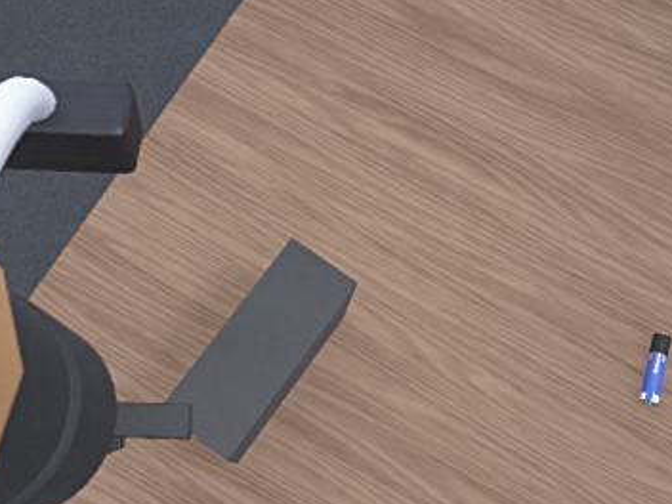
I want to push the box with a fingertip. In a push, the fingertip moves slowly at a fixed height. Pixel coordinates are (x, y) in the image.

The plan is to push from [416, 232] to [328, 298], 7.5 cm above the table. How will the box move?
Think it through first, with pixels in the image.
In the image, it goes mostly left.
The center of mass is at [262, 357]. Projected to the push's height, it's at [261, 346].
The push's line passes through the center of mass.
Pushing left, through the center of mass, slides it with almost no turn.
Answer: It slides along with almost no turn.
